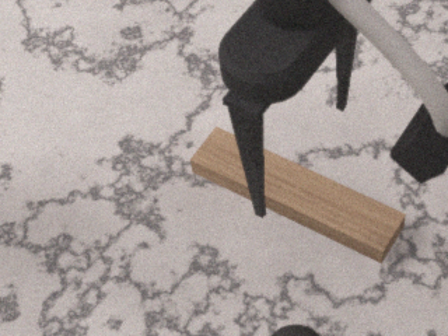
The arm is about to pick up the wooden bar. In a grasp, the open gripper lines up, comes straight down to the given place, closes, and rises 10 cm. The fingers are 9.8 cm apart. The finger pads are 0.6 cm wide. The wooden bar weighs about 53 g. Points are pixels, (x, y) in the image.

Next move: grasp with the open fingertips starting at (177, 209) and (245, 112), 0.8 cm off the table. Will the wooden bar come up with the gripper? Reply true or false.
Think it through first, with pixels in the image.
Way in: clear.
The fingers overlap it by 0.8 cm from their tips.
Width at the pads: 3.4 cm
Once gripped, the pads press on it head-on.
Weight: about 53 g
Center of mass: (295, 192), 6.8 cm horizontally from the middle of where it's gripped
The pads can hold that.
Answer: true
